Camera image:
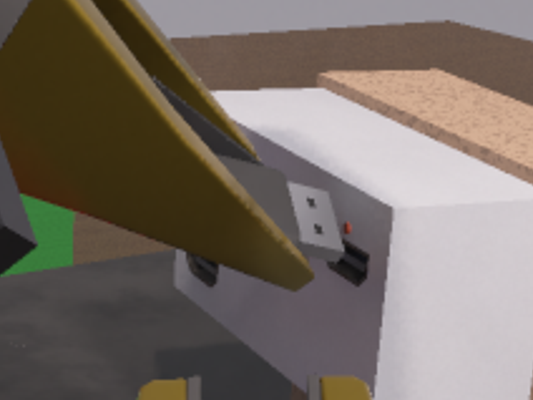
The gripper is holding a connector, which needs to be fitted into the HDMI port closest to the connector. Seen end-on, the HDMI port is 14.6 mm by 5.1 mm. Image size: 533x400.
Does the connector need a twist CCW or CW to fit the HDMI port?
It needs a 29° twist CCW.
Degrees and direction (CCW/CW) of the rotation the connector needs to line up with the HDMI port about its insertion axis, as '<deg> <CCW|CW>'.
29 CCW
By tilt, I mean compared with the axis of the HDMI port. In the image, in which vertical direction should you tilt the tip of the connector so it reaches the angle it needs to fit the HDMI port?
Up
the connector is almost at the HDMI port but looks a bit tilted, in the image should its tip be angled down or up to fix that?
its tip should be angled up.
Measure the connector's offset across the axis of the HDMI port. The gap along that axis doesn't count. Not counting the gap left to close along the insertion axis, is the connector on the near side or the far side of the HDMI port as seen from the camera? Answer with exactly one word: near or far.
near
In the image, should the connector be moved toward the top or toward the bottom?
Bottom
